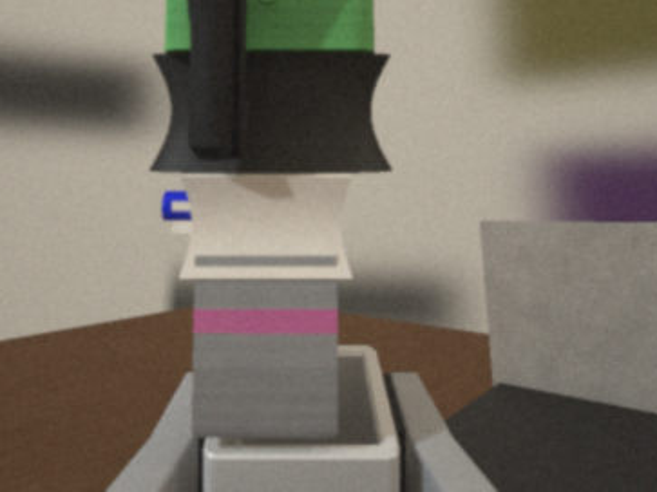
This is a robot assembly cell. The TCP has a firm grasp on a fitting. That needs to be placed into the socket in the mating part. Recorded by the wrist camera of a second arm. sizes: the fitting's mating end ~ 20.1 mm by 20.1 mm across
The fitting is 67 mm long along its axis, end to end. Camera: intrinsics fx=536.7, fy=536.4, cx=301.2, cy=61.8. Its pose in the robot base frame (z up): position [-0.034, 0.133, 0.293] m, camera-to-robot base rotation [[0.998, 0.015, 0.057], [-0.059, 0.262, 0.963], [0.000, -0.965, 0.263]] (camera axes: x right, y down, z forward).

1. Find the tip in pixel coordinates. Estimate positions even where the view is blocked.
(269, 401)
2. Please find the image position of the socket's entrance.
(301, 391)
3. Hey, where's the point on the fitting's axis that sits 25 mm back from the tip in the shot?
(270, 236)
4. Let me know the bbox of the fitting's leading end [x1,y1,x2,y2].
[195, 372, 334, 437]
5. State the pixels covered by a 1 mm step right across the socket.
6.1
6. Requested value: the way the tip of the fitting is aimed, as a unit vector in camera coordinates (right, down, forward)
[0.00, 0.99, -0.10]
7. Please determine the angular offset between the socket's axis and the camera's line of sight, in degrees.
57
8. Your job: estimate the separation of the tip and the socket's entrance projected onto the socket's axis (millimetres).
1
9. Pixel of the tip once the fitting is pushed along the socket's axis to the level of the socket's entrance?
(269, 410)
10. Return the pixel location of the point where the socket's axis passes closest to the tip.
(301, 383)
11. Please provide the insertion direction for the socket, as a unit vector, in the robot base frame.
[0.02, 0.29, -0.96]
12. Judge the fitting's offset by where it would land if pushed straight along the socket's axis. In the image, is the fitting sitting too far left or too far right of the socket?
Left
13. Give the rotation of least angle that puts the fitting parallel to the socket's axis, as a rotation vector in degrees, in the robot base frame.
[8, 0, 0]
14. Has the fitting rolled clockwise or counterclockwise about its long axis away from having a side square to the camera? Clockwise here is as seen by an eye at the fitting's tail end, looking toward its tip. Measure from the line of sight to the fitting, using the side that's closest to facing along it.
Clockwise
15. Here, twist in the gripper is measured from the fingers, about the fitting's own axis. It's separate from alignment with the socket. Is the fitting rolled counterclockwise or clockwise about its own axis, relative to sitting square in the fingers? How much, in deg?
30° counterclockwise
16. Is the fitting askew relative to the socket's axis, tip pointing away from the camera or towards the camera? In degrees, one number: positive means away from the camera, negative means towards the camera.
-8
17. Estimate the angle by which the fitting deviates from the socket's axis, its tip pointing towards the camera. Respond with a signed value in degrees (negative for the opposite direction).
8
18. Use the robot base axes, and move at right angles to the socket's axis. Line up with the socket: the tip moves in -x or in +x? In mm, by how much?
5 mm +x
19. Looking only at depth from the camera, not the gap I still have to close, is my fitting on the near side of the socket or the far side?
It's on the near side.
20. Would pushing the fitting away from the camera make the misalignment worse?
No
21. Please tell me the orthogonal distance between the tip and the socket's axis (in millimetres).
7
